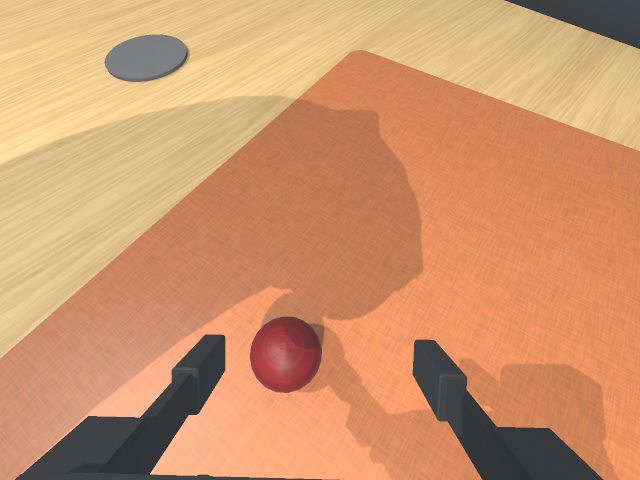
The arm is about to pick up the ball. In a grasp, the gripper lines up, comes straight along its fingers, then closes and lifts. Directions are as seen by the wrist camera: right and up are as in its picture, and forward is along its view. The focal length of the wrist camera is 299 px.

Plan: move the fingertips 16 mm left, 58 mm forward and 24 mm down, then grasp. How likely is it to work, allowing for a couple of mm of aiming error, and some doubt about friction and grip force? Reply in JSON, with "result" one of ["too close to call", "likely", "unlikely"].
{"result": "likely"}

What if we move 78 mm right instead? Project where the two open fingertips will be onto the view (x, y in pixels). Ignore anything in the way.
(423, 353) and (611, 357)

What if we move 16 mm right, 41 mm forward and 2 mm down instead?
(279, 328) and (418, 331)
